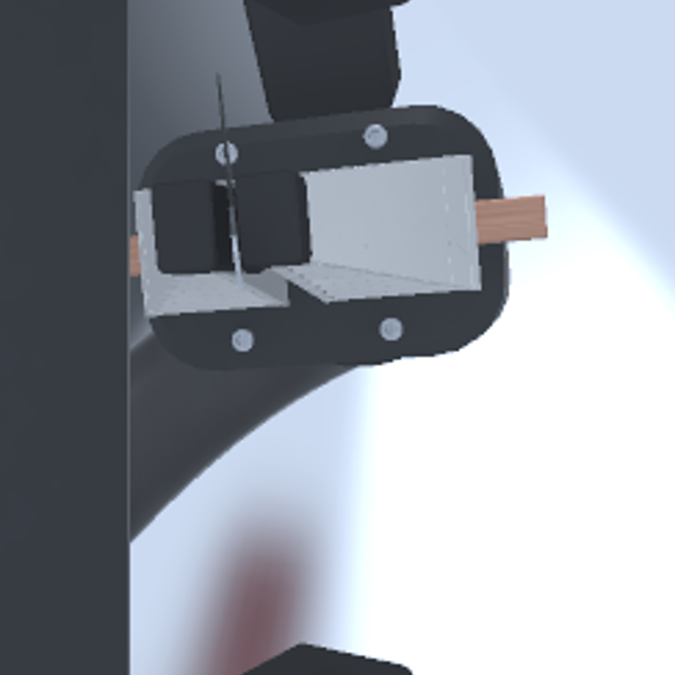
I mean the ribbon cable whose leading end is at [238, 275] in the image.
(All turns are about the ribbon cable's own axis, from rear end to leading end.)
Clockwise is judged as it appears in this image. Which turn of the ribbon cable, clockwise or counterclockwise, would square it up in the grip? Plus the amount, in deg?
14° counterclockwise
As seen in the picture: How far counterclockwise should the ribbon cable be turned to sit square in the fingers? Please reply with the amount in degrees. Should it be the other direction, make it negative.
14
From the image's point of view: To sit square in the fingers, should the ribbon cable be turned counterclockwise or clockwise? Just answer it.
Counterclockwise
